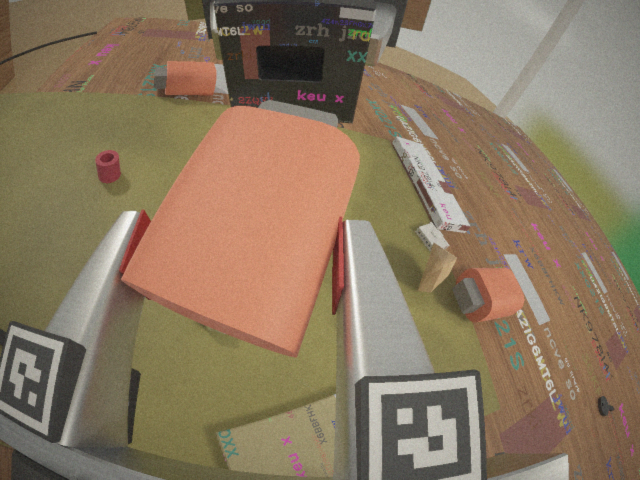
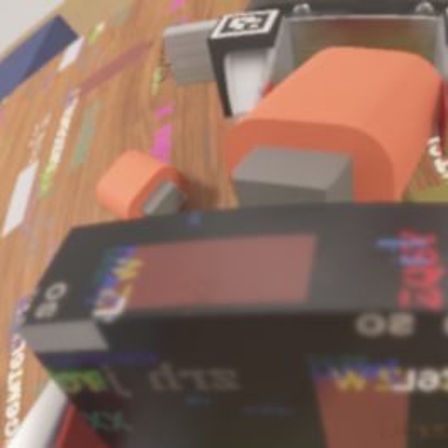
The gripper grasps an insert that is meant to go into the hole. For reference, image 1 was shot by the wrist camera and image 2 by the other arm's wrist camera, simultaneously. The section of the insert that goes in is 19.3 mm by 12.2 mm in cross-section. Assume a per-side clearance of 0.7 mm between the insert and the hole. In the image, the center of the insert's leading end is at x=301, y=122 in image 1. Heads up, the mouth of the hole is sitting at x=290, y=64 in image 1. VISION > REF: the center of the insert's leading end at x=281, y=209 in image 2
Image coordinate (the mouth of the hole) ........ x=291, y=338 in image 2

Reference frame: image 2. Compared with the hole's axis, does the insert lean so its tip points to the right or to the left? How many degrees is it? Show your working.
Tip at x=281, y=209
50 mm back along its center line: x=369, y=97
If it were straight, that would be at x=314, y=97
The difference has a component of 52.7 px to the right
At about 4.09 px/mm, that's 52.7 / 4.09 = 12.9 mm
Its back end leans asin(12.9 / 50) = 15° that way, so its tip points to the left
So: 15° left

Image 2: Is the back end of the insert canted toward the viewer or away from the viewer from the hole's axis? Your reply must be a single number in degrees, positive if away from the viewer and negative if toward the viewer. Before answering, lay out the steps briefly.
Tip at x=281, y=209
50 mm back along its center line: x=369, y=97
If it were straight, that would be at x=314, y=97
The difference has a component of 16.2 px toward the viewer
At about 3.62 px/mm, that's 16.2 / 3.62 = 4.5 mm
Its back end leans asin(4.5 / 50) = 5° that way, so its tip points away from the viewer
So: -5

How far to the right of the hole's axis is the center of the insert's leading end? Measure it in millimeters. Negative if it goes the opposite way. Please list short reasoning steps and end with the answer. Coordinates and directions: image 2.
Tip at x=281, y=209, hole at x=291, y=338
Gap along the axis ≈ 29.0 mm
Pushed straight in, it lands at x=250, y=334
Its miss has a component of 41.4 px to the left
Scale that way ≈ 7.33 px/mm
Offset = 41.4 / 7.33 = 5.6 mm
So: -5.6

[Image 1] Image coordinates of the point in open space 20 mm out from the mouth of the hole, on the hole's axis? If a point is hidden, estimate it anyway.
x=283, y=102

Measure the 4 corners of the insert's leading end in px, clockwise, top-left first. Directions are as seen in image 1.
x=268, y=99, x=336, y=114, x=332, y=145, x=271, y=130

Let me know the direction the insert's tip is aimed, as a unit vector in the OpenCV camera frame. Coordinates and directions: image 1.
[0.30, -0.85, 0.43]

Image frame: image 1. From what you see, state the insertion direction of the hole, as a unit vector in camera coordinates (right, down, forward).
[0.03, -0.91, 0.42]

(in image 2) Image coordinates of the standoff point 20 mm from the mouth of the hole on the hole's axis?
x=307, y=245

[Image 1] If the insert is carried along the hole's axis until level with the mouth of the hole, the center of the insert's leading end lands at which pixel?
x=307, y=62

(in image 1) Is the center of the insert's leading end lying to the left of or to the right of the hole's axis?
Right

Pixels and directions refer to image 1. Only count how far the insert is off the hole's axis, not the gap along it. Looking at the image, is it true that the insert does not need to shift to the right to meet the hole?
Yes
